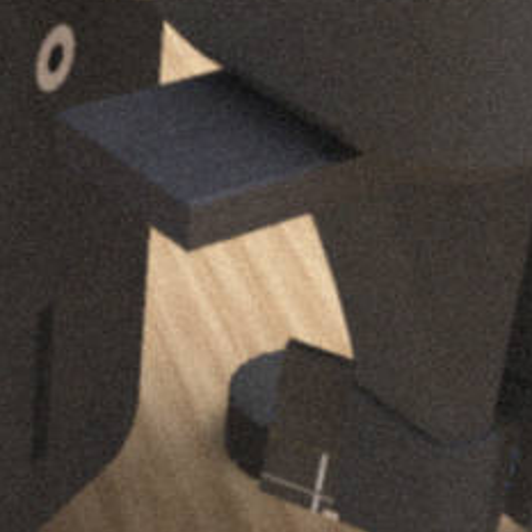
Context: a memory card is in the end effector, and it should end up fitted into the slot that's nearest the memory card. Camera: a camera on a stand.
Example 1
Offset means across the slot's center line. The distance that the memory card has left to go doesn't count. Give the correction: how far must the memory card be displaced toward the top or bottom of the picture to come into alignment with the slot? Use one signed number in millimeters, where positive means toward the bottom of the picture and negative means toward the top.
+7.4 mm
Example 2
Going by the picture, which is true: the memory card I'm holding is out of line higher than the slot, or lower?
higher
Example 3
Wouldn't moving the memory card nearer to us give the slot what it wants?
No
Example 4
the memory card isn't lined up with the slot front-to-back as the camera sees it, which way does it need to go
back, away from the camera
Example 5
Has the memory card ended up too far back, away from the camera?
No
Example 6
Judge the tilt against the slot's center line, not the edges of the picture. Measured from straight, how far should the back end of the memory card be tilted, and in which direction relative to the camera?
6.1°, toward the camera
